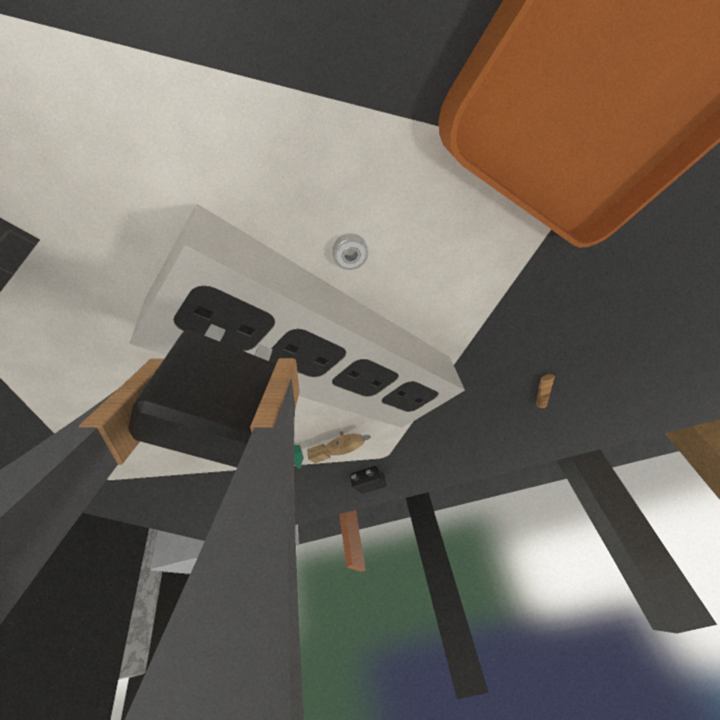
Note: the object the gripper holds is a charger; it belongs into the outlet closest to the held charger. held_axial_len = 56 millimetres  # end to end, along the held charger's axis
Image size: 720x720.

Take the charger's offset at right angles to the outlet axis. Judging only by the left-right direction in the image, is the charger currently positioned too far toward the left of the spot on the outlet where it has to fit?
No
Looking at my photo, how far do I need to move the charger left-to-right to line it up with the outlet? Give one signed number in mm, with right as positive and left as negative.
-7.5 mm
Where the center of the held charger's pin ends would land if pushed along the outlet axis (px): (243, 313)
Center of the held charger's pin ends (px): (241, 339)
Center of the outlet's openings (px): (226, 322)
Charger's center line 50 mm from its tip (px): (202, 428)
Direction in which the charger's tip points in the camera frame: [0.00, -0.66, 0.75]
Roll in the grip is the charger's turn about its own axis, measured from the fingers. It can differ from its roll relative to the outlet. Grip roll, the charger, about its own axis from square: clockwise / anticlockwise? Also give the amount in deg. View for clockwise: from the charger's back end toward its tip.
Clockwise, 31°
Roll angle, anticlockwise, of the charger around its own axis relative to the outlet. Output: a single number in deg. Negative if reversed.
12
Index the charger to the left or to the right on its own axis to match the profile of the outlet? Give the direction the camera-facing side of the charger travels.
Right
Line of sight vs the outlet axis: 45°
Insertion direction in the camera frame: [-0.18, -0.77, 0.61]
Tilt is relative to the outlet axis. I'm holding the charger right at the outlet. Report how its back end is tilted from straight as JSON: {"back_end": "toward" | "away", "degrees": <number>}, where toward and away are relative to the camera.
{"back_end": "toward", "degrees": 6}
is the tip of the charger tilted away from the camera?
yes
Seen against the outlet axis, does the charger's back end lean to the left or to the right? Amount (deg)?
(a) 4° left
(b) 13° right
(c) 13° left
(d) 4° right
c
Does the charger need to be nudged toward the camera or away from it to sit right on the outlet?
Away from it
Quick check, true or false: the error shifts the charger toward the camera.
True
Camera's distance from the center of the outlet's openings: 17.7 cm
